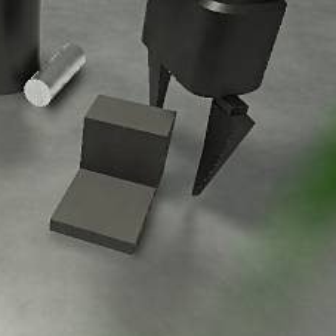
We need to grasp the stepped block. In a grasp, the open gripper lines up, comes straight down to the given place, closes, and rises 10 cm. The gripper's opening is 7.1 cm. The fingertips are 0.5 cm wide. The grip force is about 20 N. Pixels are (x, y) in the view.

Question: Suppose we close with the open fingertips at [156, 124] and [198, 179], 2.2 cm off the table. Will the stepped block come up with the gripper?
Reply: No
